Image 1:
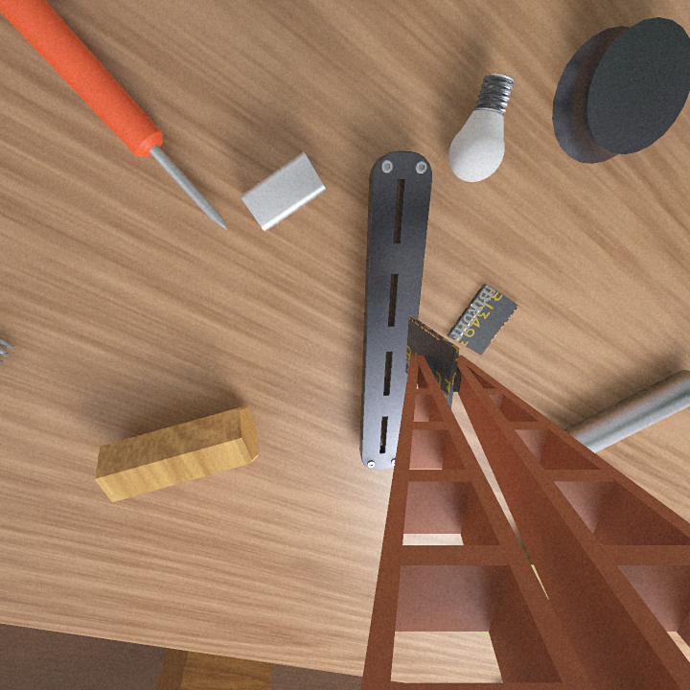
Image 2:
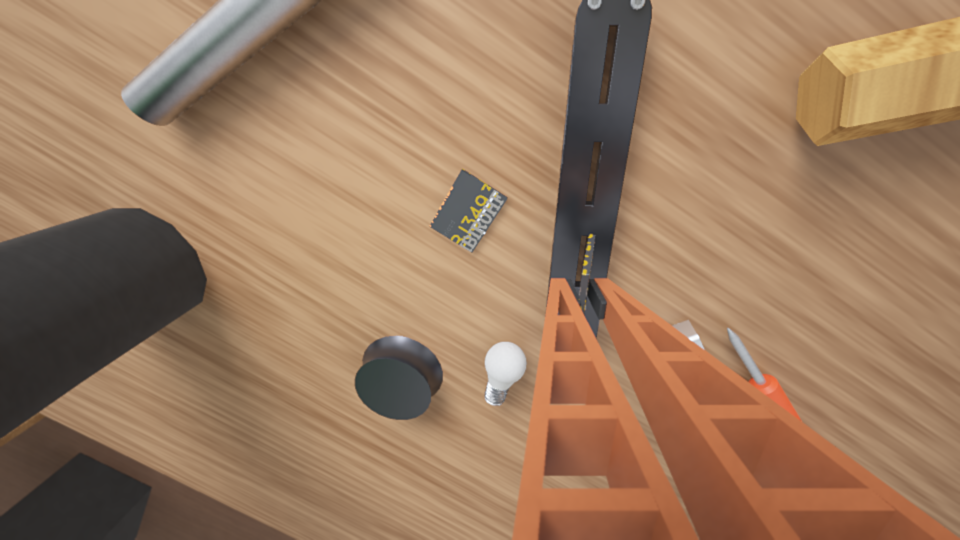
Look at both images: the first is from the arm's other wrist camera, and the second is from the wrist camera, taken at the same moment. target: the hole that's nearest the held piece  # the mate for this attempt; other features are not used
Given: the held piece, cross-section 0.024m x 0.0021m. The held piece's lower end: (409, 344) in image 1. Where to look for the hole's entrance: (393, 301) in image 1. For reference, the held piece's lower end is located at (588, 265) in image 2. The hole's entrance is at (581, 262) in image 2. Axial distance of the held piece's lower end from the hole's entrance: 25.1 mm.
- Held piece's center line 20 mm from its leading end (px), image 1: (434, 366)
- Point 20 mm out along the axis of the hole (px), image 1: (405, 315)
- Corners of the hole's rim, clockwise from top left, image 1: (391, 274), (398, 274), (394, 326), (388, 326)
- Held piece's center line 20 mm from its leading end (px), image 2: (584, 290)
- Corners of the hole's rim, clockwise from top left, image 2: (581, 235), (588, 236), (581, 288), (574, 287)
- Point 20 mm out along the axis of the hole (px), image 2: (585, 284)
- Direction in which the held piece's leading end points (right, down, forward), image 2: [0.30, -0.43, 0.85]
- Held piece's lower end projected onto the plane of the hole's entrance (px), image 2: (582, 239)
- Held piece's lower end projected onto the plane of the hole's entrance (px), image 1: (393, 322)

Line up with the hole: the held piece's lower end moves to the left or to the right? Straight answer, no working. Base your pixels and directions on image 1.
Left

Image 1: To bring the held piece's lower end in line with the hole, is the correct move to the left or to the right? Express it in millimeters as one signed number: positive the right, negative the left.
-0.7

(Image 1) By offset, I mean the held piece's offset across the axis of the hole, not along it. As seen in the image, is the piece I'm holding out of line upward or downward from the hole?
downward

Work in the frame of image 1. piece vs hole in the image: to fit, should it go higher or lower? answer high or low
high

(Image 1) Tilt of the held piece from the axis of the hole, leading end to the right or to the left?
Left

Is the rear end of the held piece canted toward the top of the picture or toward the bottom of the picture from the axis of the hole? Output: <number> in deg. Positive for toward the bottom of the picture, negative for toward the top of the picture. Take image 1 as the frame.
-0.7

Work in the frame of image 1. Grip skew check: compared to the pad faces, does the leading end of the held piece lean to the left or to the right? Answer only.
Left

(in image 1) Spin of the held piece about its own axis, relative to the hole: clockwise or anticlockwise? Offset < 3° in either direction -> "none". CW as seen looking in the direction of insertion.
none
